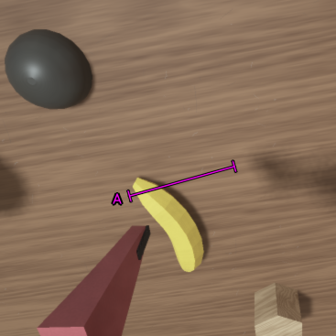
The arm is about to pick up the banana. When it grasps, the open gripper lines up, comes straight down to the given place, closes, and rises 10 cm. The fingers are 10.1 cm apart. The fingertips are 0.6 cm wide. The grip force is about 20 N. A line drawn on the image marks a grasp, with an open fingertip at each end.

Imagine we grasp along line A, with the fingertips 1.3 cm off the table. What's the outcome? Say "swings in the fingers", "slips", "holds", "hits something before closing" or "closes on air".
slips
